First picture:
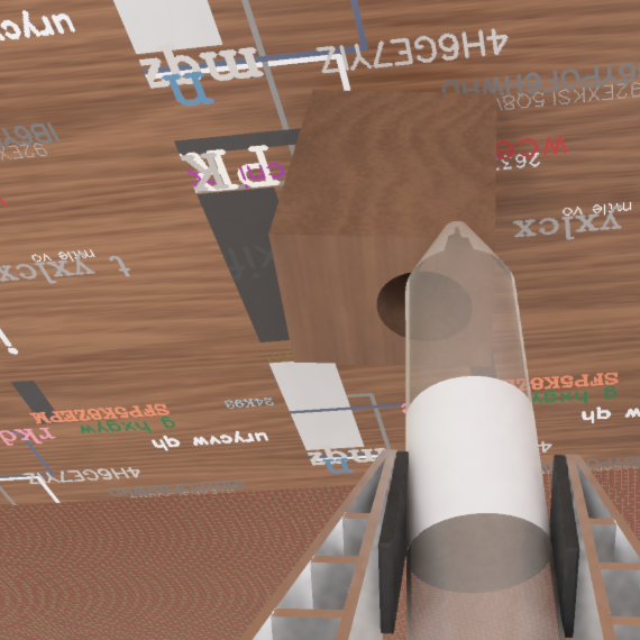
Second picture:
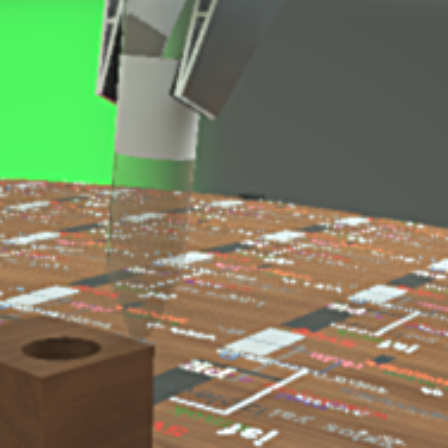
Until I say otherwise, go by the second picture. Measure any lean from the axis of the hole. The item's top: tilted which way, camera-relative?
Toward the camera.
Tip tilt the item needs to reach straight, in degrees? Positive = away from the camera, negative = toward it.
-3°
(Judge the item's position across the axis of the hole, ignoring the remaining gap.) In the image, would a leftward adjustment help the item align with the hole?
Yes
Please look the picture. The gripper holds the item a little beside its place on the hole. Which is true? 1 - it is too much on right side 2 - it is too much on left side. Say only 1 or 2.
1
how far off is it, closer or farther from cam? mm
farther, 11.6 mm
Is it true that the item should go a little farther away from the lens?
No
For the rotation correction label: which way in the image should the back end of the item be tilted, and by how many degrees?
Left, 4°
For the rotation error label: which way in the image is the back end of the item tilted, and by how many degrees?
Right, 4°
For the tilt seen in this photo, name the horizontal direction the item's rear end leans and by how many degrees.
Right, 4°
